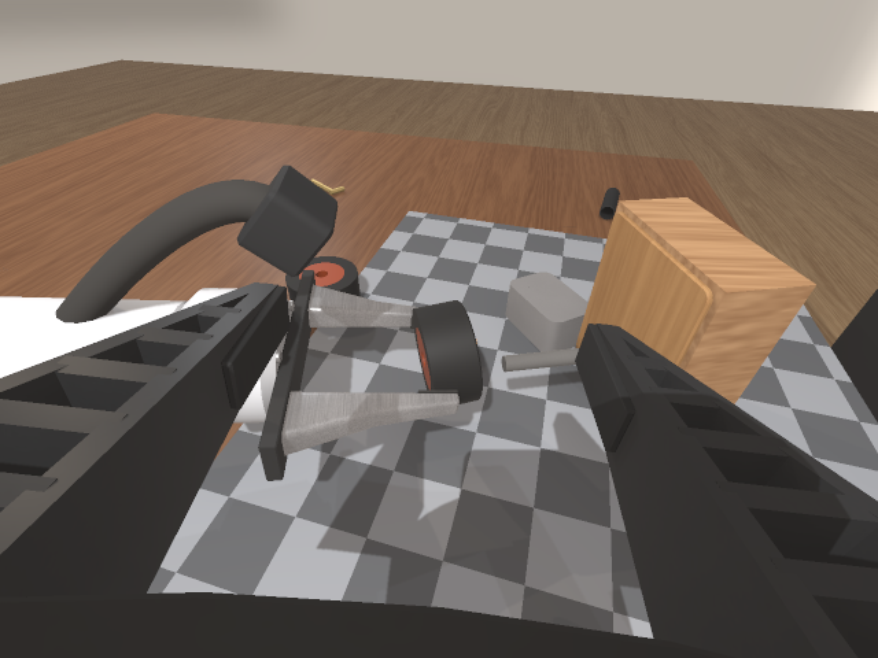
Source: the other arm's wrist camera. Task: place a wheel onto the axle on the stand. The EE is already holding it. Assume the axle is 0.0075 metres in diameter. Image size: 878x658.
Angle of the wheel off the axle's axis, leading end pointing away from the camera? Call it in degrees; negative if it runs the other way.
-1
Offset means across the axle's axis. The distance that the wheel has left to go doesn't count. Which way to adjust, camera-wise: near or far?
Near.
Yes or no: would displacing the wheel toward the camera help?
Yes
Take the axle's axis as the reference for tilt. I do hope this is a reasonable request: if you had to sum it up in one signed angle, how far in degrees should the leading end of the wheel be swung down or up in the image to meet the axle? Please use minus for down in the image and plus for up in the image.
-7°
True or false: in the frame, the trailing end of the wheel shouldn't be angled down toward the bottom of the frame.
True
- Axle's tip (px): [504, 363]
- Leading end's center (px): [467, 349]
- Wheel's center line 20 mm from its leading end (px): [426, 358]
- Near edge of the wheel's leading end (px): [478, 347]
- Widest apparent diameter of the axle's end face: 16 px
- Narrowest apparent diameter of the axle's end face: 5 px
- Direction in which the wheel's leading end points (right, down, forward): [0.97, -0.20, 0.13]
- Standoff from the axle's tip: 15 mm
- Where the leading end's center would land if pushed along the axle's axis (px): [497, 346]
